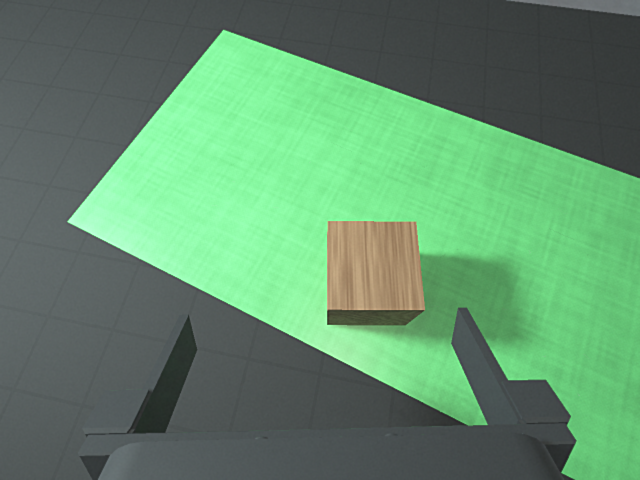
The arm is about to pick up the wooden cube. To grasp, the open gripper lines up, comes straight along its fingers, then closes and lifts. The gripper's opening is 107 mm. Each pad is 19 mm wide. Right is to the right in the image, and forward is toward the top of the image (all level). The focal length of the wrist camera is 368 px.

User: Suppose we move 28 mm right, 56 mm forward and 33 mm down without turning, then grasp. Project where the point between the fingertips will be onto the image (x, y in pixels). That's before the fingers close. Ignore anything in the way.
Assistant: (373, 233)

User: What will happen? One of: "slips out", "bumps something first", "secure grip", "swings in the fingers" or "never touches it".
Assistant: secure grip
